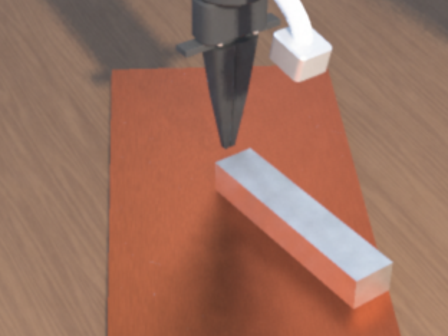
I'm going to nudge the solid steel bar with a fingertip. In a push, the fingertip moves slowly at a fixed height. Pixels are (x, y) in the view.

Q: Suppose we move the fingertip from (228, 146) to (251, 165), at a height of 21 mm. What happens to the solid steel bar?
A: It slides along with almost no turn.
